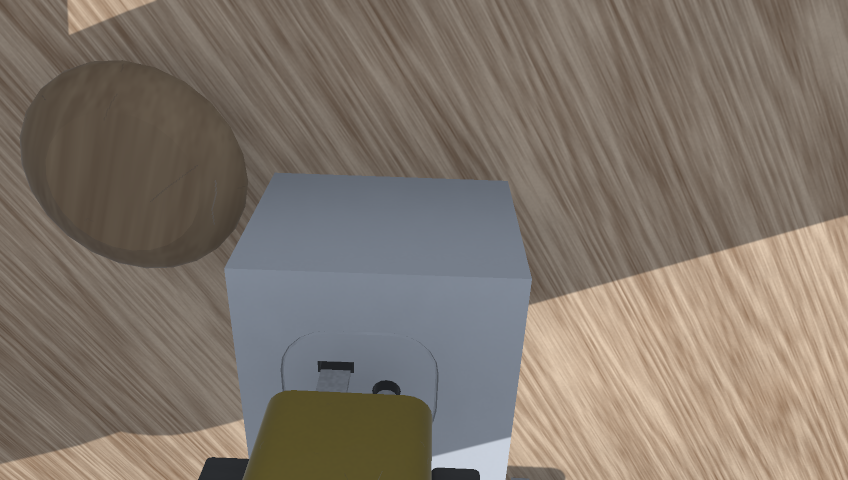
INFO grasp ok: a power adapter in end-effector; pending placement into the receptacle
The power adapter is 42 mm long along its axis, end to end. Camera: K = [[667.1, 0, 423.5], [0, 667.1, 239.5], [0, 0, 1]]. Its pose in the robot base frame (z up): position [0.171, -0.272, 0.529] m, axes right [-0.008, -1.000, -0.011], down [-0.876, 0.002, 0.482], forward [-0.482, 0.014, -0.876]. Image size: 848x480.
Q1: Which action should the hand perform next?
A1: It's lined up and straight, so guide it straight in.
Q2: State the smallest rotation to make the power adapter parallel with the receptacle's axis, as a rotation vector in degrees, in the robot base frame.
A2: [1, -1, 0]
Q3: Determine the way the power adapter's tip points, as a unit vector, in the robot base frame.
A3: [-0.02, -0.01, -1.00]
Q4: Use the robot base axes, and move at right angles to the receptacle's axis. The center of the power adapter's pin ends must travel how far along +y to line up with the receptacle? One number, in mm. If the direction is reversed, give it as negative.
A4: 0.1
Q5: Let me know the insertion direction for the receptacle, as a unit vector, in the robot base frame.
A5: [0.00, 0.00, -1.00]
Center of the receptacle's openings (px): x=359, y=390
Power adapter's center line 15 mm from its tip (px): x=351, y=445
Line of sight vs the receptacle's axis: 42°
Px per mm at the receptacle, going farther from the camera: 3.5
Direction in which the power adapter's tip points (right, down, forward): [0.02, -0.46, 0.89]
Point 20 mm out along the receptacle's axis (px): x=350, y=459
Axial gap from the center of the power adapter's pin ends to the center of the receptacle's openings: 1.6 mm
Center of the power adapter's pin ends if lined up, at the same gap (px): x=359, y=395
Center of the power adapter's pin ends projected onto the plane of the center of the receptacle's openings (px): x=360, y=390
